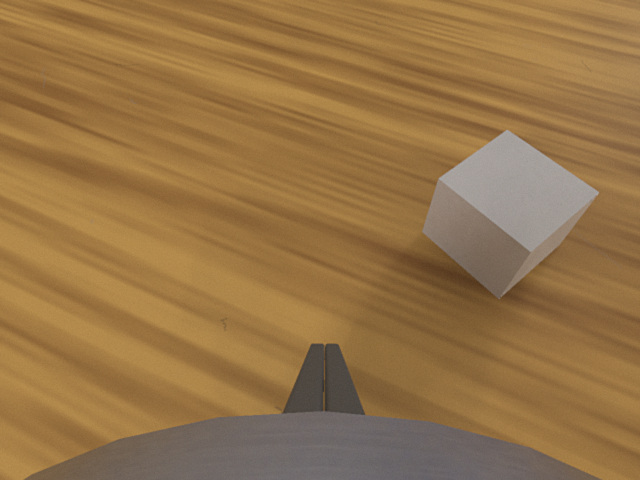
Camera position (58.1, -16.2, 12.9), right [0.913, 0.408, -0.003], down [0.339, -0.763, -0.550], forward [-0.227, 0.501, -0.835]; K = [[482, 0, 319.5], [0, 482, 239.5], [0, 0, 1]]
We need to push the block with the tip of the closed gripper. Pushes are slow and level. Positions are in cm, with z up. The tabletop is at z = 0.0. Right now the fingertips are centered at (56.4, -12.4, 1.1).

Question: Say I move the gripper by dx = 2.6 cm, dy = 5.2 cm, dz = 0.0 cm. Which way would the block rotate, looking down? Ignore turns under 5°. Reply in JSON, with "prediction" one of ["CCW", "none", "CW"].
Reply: {"prediction": "none"}

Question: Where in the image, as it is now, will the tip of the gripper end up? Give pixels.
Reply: (475, 239)

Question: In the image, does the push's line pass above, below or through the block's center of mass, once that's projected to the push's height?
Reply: Through it

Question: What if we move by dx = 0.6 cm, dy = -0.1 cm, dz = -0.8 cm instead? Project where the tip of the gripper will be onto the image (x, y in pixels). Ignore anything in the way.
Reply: (343, 382)

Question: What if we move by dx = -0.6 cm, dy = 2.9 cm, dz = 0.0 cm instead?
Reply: (345, 262)

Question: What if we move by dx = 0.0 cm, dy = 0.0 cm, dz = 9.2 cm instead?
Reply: (329, 28)

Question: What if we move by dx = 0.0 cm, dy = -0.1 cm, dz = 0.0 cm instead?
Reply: (323, 363)

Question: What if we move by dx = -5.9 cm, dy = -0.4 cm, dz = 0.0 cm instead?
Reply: (125, 287)

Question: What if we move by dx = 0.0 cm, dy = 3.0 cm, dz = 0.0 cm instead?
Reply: (366, 267)
